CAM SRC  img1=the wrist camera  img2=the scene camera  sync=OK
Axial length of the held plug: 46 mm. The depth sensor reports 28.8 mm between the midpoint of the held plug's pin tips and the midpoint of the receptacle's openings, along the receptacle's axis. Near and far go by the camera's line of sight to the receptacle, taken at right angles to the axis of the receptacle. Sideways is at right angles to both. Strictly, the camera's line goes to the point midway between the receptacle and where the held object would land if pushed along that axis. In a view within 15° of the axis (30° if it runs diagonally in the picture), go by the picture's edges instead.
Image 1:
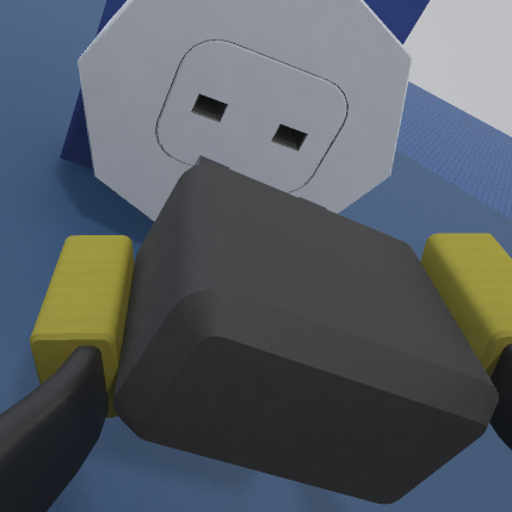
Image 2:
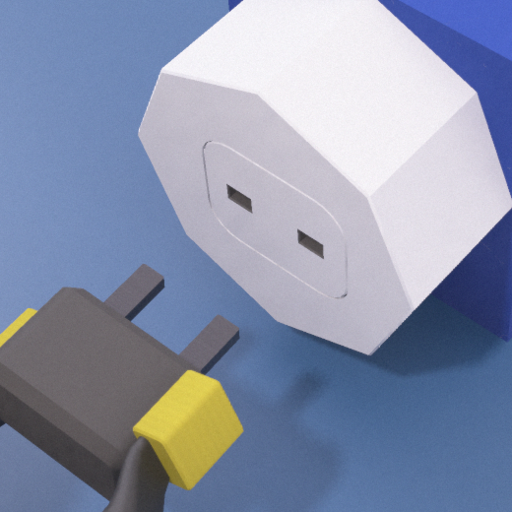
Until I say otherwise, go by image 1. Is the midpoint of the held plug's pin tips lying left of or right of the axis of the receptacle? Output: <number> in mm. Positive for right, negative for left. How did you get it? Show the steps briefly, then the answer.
Tip at (259, 188), receptacle at (249, 123)
Gap along the axis ≈ 28.8 mm
Pushed straight in, it lands at (249, 123)
Its miss has a component of 0.1 px left
Scale that way ≈ 3.99 px/mm
Offset = 0.1 / 3.99 = 0.0 mm
So: 0.0
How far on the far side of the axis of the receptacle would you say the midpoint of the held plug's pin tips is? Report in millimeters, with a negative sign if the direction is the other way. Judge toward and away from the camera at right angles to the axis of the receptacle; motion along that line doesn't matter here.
0.1
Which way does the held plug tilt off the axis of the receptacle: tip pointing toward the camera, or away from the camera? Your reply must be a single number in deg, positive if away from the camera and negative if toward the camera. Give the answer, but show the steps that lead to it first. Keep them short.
If it were straight, the held plug would be seen about 35° from end-on
It's seen about 36° from end-on
Its tail end leans 36 - 35 = 1° away from the camera, so its tip points toward the camera
So: -1
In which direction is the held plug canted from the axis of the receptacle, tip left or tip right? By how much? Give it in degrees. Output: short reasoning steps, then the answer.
Tip at (259, 188)
30 mm back along its center line: (286, 311)
If it were straight, that would be at (277, 309)
The difference has a component of 7.7 px right
At about 7.16 px/mm, that's 7.7 / 7.16 = 1.1 mm
Its tail end leans asin(1.1 / 30) = 2° that way, so its tip points left
So: Left, 2°
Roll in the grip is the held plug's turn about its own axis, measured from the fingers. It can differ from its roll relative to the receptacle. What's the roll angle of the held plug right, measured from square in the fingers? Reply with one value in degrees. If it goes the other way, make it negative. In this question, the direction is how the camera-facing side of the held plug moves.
26
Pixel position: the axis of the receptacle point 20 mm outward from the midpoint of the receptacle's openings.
(256, 164)
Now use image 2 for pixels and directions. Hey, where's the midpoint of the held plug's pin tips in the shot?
(192, 299)
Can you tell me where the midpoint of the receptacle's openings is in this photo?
(274, 221)
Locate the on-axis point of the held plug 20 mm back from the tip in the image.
(134, 358)
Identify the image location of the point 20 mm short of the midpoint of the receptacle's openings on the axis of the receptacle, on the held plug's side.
(217, 274)
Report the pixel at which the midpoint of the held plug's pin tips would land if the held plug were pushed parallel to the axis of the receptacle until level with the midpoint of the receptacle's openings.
(274, 221)
